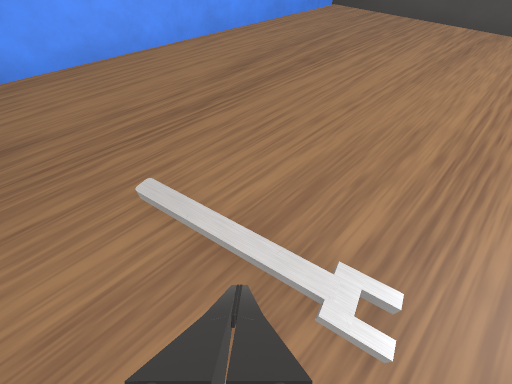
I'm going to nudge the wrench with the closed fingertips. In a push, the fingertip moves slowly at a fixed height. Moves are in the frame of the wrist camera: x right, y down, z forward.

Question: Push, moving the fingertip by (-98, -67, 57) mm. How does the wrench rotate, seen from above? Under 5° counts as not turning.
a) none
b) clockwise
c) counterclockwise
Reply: a

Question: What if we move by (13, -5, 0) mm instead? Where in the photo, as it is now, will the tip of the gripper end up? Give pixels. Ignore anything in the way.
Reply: (258, 281)

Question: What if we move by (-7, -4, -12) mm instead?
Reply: (228, 291)

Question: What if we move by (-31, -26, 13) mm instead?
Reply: (200, 247)

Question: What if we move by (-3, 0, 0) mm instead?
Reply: (235, 289)
